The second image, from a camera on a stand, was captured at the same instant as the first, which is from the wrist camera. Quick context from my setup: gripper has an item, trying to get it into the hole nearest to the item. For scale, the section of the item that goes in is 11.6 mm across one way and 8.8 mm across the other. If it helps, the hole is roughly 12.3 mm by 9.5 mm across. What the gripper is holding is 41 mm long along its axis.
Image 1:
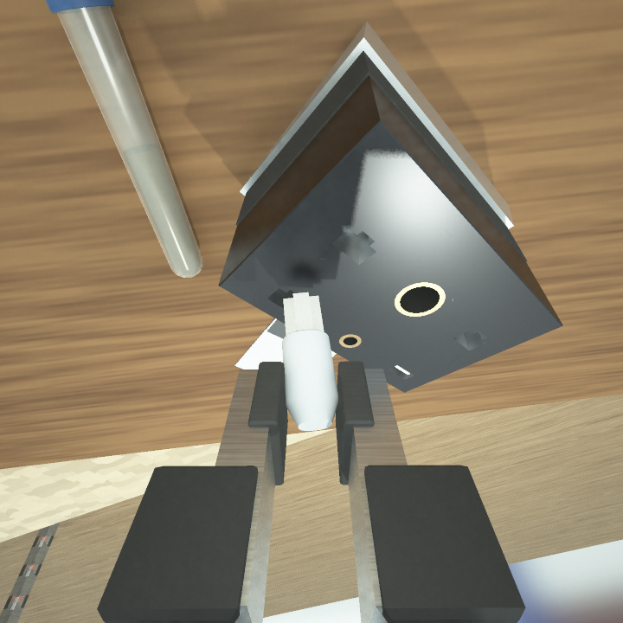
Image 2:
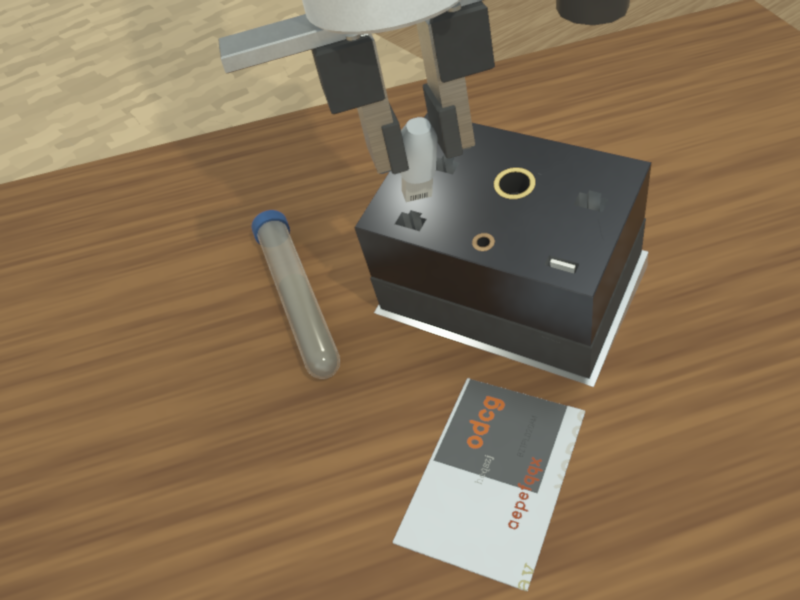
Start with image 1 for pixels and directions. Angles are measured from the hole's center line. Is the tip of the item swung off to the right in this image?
No.
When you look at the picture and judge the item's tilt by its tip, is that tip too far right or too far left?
The tip is too far left.
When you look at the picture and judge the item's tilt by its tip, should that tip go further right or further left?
The tip should go further right.
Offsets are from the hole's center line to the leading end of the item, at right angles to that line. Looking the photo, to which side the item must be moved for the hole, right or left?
Left
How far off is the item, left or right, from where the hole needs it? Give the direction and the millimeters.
5.2 mm right
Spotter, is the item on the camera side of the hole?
Yes
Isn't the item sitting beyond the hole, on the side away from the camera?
No
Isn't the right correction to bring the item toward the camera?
No
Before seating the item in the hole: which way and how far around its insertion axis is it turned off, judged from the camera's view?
counterclockwise 42°
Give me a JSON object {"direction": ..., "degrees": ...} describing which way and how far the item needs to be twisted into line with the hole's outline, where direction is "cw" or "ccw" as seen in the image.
{"direction": "cw", "degrees": 42}
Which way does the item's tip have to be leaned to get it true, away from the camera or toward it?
Away
